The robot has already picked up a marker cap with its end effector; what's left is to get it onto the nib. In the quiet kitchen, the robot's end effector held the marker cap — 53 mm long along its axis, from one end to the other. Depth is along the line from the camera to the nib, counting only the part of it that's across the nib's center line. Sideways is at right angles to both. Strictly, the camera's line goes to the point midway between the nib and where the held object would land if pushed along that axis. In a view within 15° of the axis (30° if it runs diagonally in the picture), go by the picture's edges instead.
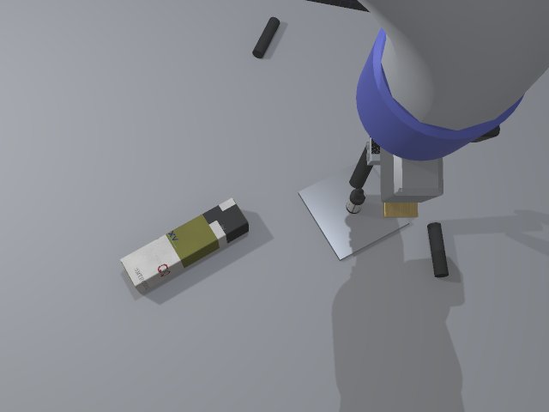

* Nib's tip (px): [360, 189]
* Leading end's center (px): [356, 183]
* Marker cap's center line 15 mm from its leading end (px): [361, 172]
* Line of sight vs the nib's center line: 27.2 deg
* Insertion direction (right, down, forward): [-0.02, 0.39, 0.92]
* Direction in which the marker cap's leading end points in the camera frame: [-0.22, 0.66, 0.72]
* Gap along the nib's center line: 20.1 mm
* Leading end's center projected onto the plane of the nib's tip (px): [352, 193]
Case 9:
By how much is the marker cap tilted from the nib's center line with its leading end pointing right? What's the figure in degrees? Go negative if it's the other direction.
-3.3
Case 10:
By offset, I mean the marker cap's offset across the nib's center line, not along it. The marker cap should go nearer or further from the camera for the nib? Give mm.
Further, 6.9 mm.
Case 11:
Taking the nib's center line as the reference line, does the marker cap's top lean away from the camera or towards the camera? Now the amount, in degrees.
22.8 deg away
